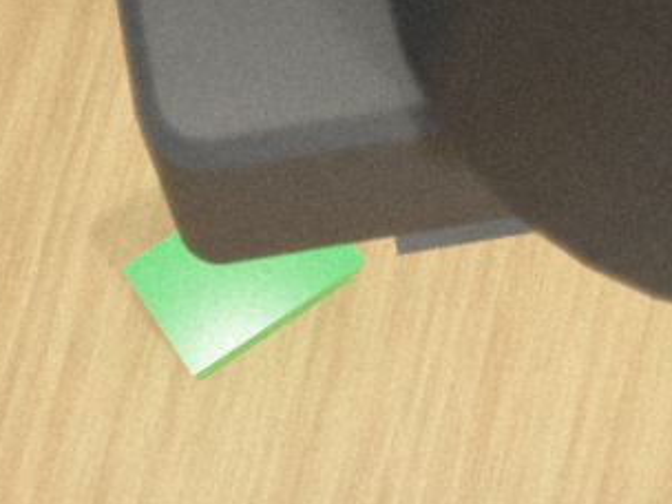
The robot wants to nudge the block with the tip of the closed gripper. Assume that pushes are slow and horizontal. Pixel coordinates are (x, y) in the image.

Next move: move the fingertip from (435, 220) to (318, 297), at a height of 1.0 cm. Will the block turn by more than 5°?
Yes.
